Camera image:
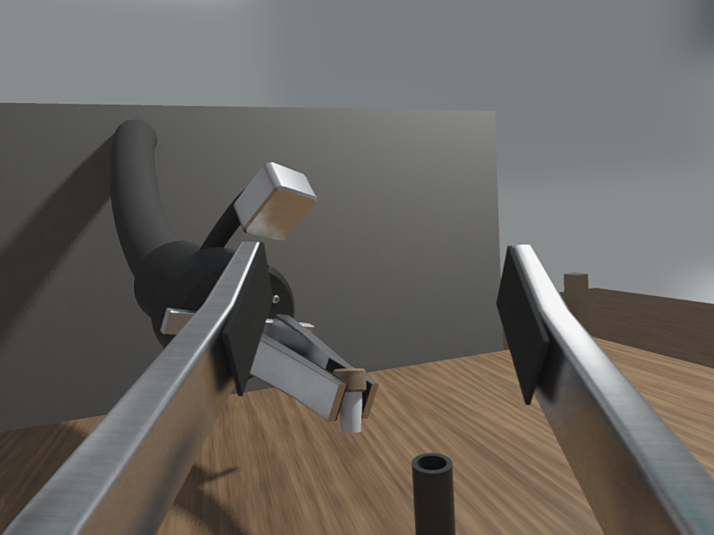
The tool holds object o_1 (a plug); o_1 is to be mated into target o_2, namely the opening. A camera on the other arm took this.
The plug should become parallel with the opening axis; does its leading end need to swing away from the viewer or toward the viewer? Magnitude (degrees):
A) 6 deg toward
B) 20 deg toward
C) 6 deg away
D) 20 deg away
D

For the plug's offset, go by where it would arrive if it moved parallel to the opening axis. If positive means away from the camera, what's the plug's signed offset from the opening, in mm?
+26 mm

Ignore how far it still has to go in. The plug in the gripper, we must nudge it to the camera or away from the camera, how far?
To the camera, 26 mm.

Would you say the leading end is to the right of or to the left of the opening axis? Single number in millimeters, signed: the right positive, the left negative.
-34

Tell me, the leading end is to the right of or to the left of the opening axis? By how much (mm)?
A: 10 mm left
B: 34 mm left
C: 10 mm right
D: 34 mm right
B

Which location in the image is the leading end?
(350, 432)

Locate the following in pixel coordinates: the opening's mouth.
(431, 462)

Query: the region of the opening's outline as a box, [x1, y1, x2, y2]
[417, 455, 446, 470]

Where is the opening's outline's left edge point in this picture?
(417, 463)

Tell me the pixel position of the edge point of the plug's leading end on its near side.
(350, 432)

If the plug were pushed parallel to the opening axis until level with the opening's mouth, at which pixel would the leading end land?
(351, 437)

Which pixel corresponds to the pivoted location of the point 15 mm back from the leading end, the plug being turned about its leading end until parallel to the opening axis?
(348, 400)
